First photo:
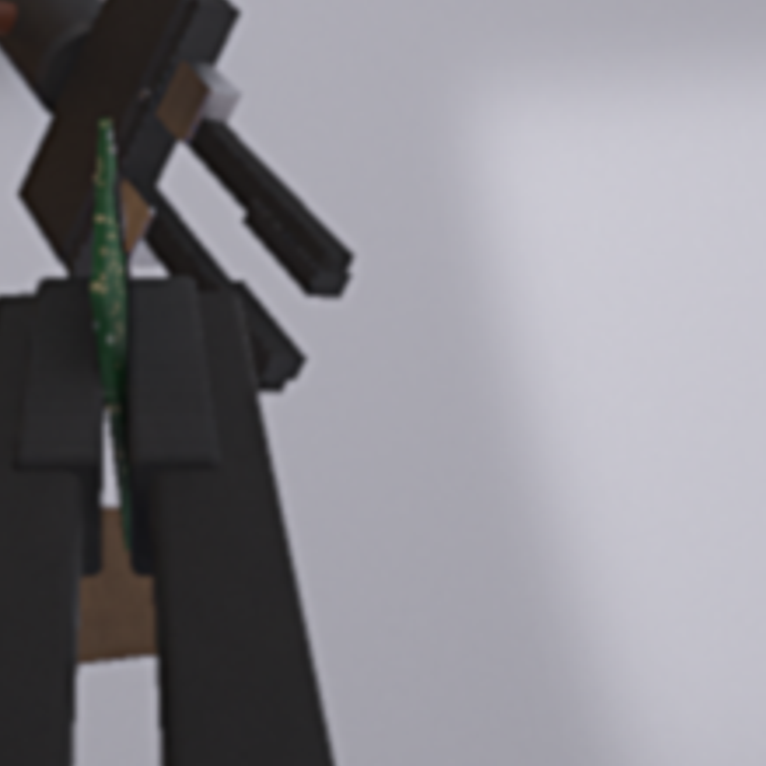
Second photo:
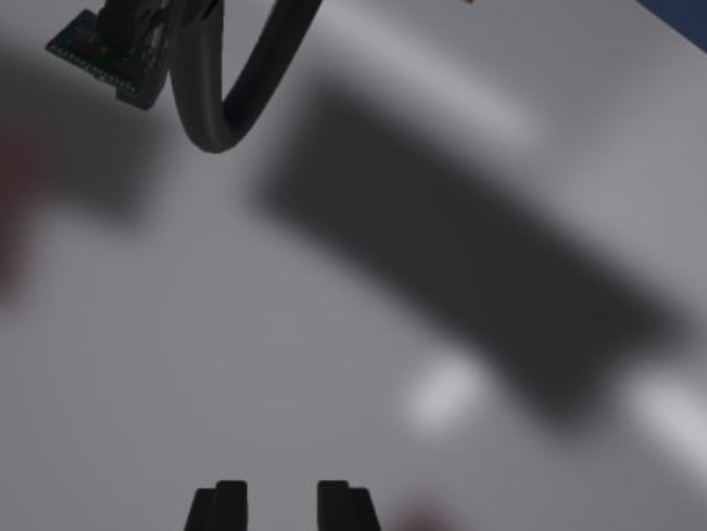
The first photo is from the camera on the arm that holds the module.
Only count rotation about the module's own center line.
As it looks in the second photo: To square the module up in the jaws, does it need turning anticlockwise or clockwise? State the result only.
anticlockwise
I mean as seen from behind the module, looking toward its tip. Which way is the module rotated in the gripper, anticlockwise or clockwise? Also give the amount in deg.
anticlockwise, 7°
